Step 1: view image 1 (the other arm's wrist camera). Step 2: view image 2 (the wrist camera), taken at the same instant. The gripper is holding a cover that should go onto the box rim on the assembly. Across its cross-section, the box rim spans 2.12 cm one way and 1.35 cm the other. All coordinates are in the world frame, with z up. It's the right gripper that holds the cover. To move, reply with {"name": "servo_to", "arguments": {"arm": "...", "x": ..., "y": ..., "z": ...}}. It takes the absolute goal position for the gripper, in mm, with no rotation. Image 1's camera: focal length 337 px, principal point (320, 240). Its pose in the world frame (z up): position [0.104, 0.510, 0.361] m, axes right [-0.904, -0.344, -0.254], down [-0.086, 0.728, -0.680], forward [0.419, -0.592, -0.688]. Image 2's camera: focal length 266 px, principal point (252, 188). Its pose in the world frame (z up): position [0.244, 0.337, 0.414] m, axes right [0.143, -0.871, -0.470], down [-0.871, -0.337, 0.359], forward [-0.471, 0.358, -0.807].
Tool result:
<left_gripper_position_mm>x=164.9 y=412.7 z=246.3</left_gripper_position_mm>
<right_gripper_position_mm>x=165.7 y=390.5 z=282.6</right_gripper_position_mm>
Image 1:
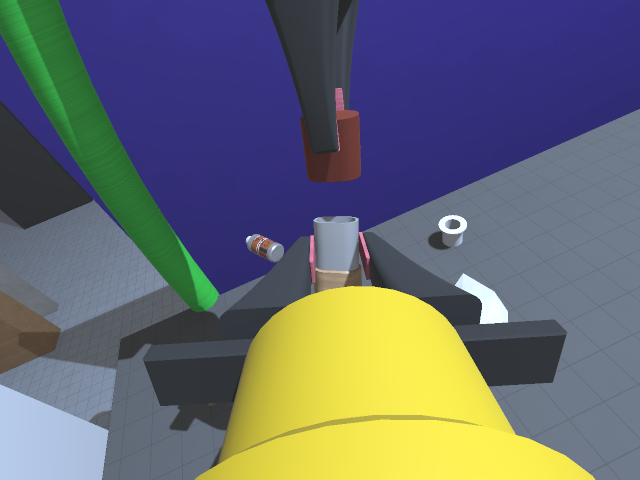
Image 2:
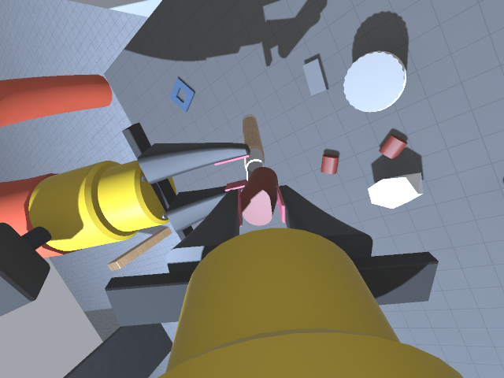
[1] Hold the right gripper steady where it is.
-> {"name": "servo_to", "arguments": {"arm": "right", "x": 165.7, "y": 390.5, "z": 282.6}}
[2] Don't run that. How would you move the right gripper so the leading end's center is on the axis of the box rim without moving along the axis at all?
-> {"name": "servo_to", "arguments": {"arm": "right", "x": 163.6, "y": 394.3, "z": 284.8}}
